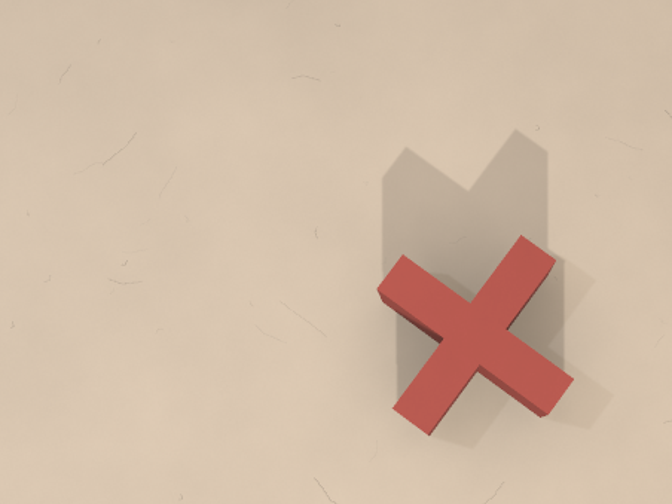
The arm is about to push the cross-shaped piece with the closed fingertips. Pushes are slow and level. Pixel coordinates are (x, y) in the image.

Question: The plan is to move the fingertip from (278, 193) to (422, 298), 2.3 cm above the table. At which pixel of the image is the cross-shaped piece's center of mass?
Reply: (473, 338)

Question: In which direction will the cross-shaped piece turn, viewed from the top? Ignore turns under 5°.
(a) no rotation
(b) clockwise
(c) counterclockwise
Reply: a
